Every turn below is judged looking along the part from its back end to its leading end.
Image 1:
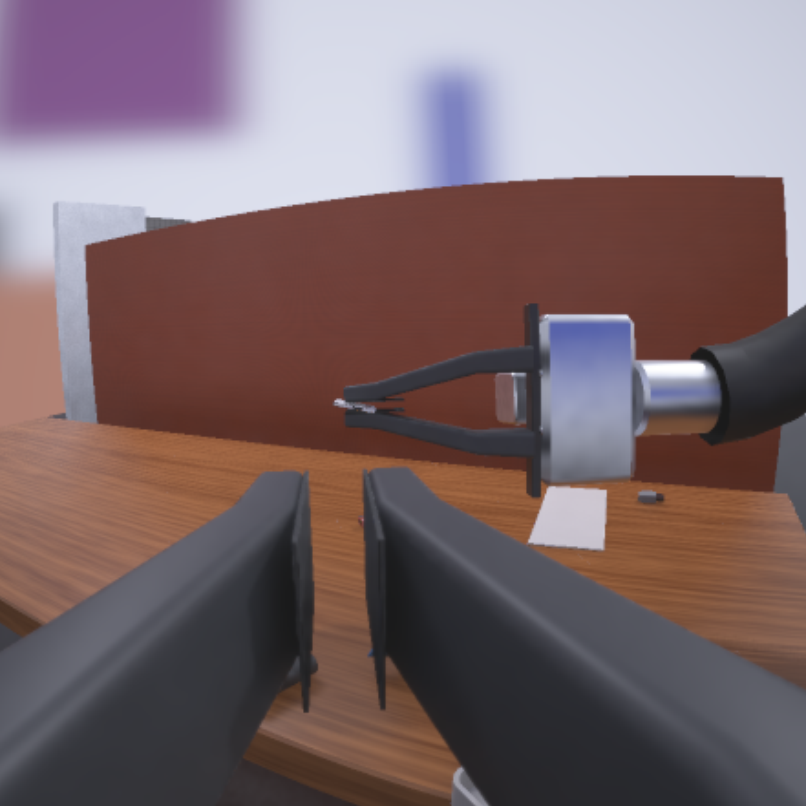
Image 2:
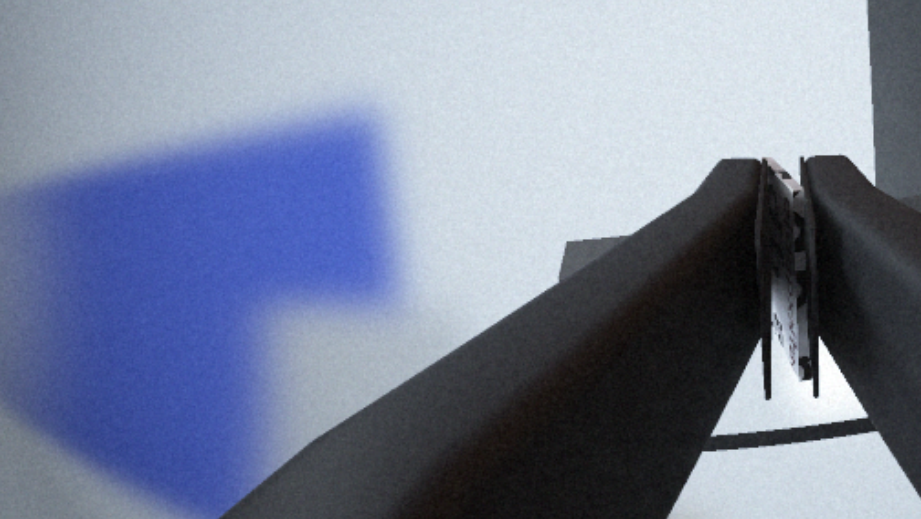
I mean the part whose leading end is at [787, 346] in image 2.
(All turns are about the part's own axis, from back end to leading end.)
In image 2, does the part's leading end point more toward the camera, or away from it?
away
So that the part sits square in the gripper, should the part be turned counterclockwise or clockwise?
clockwise
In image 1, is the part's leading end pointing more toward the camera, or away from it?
toward
